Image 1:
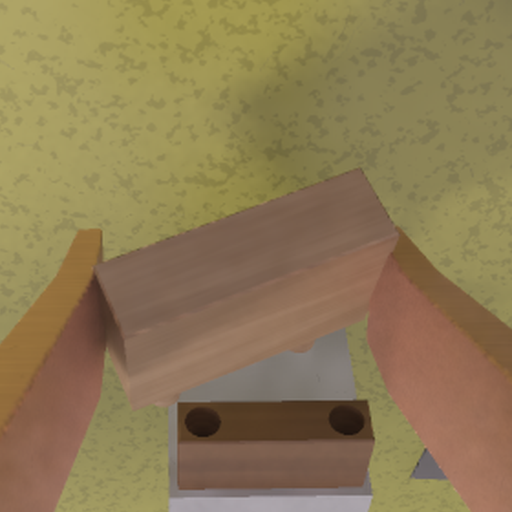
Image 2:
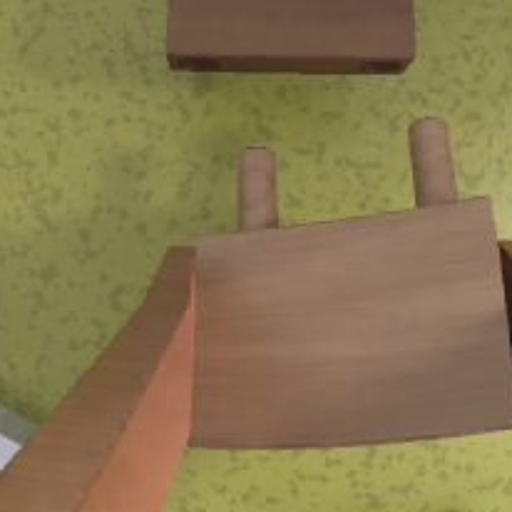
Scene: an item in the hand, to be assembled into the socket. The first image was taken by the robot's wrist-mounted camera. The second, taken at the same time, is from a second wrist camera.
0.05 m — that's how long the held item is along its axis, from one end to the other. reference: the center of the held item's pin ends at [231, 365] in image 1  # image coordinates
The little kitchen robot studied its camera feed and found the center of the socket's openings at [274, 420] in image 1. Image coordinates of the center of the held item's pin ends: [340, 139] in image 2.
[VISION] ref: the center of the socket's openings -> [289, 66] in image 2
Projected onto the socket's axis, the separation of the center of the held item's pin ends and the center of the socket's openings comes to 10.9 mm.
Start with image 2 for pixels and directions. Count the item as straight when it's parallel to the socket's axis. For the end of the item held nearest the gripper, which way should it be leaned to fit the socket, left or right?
left
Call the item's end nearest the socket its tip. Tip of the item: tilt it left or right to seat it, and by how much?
Right by 2°
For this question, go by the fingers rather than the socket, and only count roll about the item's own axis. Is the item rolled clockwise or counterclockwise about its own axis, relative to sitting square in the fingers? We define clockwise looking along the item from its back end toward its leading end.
counterclockwise
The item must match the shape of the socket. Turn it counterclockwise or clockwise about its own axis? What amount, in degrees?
clockwise, 22°
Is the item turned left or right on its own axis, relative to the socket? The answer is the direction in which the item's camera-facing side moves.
left
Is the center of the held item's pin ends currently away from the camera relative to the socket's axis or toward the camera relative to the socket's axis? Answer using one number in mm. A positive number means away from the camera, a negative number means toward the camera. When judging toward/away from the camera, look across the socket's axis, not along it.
6.9
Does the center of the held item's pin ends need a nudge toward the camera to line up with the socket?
yes
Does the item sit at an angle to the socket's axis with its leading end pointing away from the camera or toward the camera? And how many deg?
away, 16°
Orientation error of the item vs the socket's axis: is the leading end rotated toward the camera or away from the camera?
away
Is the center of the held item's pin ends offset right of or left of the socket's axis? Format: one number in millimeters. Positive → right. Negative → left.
8.1
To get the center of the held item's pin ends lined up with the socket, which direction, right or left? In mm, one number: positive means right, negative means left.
-8.1
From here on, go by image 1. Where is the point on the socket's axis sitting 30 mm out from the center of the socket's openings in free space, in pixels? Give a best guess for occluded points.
[287, 327]
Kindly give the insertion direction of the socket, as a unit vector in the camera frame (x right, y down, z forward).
[0.00, 0.66, 0.75]
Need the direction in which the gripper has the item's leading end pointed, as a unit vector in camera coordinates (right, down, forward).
[0.00, 0.44, 0.90]
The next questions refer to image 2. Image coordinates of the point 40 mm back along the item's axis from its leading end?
[353, 382]
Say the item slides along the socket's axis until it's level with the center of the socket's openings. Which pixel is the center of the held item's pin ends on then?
[339, 76]
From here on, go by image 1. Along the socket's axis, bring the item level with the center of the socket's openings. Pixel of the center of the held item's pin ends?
[229, 396]
